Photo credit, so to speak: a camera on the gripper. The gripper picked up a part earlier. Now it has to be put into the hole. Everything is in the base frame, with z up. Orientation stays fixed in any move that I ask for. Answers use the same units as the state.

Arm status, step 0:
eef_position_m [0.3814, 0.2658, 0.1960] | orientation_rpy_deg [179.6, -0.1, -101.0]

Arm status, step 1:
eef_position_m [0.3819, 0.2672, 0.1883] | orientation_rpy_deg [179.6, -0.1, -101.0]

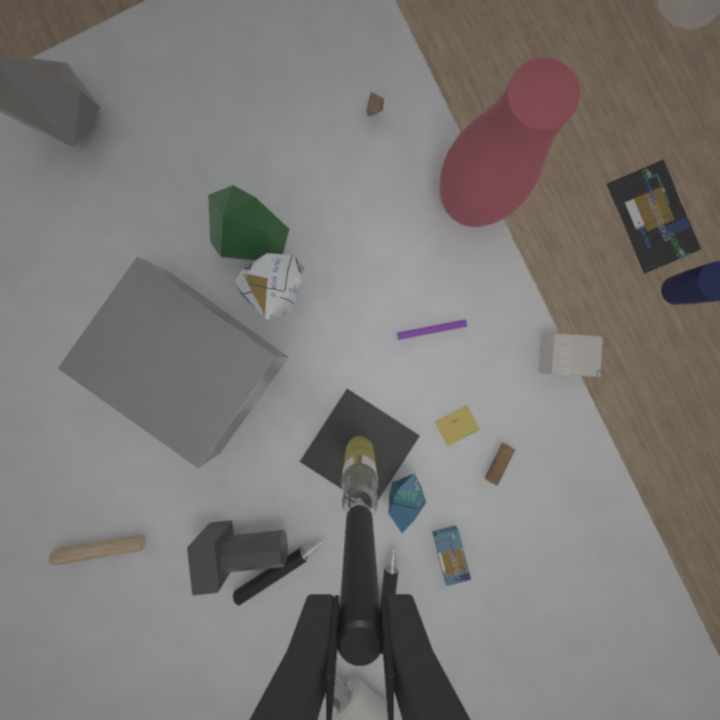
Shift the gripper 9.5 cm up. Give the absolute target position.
[0.3819, 0.2672, 0.2833]
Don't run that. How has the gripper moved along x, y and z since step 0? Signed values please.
[0.0005, 0.0014, -0.0077]
